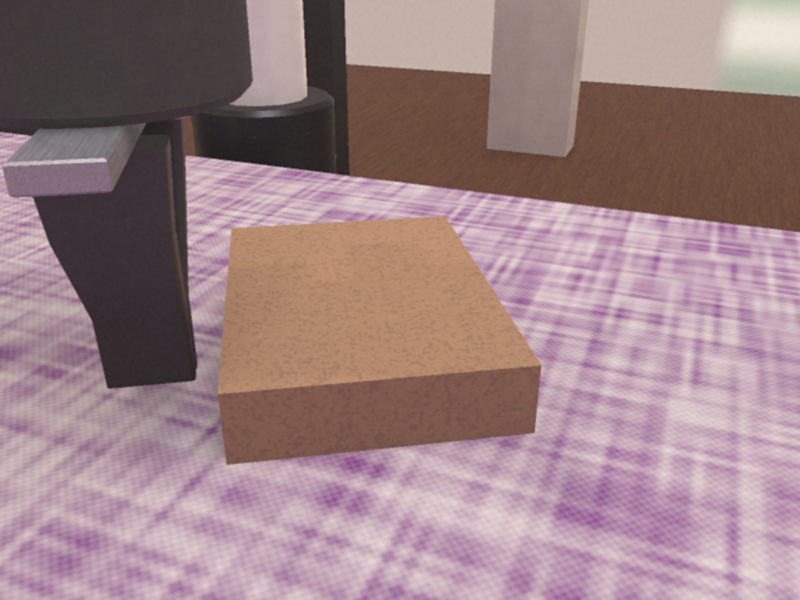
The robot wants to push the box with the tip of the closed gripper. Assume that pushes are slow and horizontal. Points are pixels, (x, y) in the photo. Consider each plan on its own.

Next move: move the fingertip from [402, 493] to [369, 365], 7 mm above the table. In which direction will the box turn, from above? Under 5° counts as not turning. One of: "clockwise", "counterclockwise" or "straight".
straight

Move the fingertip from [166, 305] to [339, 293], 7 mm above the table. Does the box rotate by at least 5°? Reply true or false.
true

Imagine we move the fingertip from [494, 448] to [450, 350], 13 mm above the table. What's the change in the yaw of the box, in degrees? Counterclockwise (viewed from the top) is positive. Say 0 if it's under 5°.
7

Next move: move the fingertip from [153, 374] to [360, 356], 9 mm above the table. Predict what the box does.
It slides, and turns counterclockwise by about 25° (seen from above).

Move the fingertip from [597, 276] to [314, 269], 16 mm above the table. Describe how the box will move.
It slides, and turns counterclockwise by about 40° (seen from above).

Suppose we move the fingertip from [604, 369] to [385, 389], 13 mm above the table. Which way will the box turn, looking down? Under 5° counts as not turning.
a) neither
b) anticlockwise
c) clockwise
c

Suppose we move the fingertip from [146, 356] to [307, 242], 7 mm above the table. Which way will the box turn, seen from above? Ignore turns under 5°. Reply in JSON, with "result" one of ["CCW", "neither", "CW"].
{"result": "CW"}

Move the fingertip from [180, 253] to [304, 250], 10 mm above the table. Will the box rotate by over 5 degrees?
Yes

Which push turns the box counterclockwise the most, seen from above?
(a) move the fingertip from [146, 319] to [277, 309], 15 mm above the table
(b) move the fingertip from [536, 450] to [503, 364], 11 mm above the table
(b)
